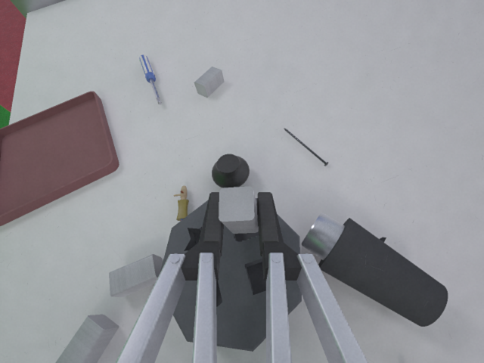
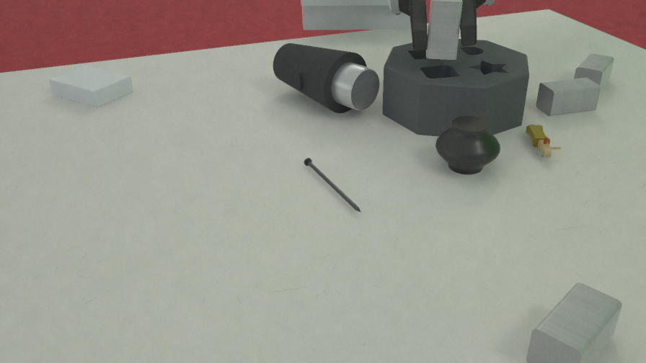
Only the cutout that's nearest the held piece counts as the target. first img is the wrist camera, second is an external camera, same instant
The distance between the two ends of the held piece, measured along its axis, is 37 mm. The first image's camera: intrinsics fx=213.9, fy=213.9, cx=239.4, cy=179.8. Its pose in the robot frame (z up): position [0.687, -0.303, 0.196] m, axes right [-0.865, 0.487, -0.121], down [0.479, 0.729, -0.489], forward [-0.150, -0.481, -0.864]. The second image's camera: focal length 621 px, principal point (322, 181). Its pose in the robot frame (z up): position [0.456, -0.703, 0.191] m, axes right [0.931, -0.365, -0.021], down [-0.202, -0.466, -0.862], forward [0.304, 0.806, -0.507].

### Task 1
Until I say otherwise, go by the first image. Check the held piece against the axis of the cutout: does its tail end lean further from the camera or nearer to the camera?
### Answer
Nearer
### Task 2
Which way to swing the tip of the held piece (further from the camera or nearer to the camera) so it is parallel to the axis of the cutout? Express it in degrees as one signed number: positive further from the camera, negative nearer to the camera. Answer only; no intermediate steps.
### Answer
-5
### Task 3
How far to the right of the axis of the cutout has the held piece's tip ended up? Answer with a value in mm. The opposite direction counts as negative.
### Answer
+0.1
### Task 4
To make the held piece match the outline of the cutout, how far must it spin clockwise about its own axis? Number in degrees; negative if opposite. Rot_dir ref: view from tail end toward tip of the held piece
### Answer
-17
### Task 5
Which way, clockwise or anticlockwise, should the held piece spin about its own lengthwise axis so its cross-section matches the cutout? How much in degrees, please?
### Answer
Anticlockwise, 17°
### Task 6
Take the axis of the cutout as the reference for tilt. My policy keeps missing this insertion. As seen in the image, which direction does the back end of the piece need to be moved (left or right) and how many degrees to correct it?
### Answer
Right, 3 degrees
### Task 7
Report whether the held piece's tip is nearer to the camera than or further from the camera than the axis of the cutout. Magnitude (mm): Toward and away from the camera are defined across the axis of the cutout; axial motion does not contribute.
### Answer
Nearer, 0.1 mm
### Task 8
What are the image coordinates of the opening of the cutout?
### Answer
(245, 224)
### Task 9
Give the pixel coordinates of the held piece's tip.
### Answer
(244, 219)
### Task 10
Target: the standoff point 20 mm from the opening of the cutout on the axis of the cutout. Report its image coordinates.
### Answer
(243, 214)
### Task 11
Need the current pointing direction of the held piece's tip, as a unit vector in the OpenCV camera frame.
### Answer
[0.14, 0.40, 0.90]
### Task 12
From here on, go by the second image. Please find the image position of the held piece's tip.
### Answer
(440, 55)
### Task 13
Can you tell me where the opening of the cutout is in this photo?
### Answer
(439, 71)
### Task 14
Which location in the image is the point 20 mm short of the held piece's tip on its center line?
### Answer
(443, 25)
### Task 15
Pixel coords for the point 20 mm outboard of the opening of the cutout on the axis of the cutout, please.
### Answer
(442, 43)
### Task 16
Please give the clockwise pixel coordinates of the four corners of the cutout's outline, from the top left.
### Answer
(419, 67), (450, 64), (461, 76), (428, 78)
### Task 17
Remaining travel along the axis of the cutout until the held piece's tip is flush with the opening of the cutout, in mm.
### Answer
11.2 mm
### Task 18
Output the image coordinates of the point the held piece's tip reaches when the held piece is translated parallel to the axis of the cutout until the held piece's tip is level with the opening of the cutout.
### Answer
(439, 71)
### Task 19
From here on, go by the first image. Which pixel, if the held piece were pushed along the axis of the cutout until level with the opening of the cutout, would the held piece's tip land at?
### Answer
(246, 224)
